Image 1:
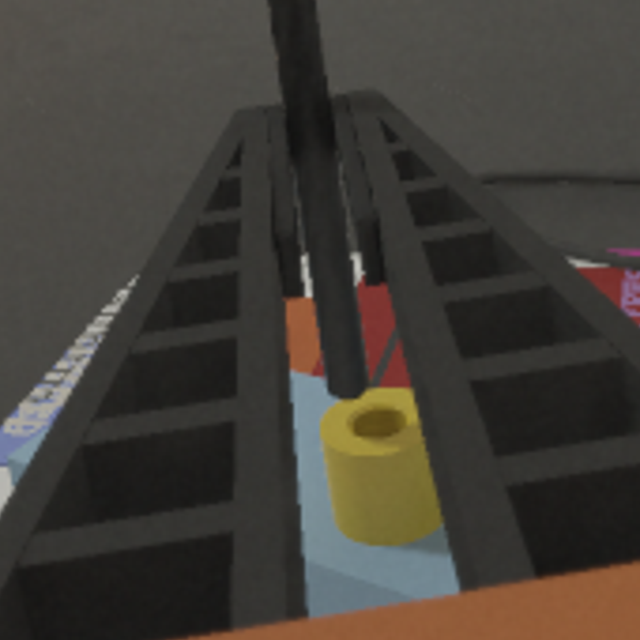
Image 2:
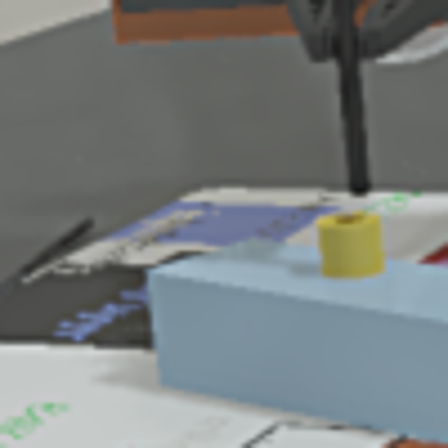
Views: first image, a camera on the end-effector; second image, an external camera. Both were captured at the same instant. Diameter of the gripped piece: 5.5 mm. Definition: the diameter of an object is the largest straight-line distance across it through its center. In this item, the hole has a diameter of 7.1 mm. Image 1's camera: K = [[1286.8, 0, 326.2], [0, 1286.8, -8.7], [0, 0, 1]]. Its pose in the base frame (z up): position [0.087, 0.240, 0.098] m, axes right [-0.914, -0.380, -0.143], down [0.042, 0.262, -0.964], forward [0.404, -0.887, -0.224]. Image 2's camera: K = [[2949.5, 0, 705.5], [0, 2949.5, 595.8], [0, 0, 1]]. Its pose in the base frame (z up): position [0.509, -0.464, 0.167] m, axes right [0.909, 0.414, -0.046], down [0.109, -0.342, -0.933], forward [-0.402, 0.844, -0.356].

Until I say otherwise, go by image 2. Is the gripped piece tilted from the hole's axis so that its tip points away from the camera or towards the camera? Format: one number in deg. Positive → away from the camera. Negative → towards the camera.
-3
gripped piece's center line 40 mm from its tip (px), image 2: (344, 21)
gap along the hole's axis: 5 mm
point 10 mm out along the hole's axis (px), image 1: (367, 348)
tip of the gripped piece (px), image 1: (349, 392)
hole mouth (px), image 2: (348, 219)
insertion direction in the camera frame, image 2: [0.05, 0.93, 0.36]
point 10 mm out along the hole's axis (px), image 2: (344, 176)
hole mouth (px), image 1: (378, 420)
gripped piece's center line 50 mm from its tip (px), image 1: (292, 8)
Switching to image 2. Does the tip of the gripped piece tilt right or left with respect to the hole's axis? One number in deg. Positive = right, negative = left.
0
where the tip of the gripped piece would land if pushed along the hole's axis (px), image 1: (355, 429)
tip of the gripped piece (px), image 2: (360, 195)
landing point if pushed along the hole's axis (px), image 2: (362, 217)
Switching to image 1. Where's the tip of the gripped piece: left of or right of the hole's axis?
left
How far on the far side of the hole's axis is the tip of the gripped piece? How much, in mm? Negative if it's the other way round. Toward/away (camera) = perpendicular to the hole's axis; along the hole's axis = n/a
-1
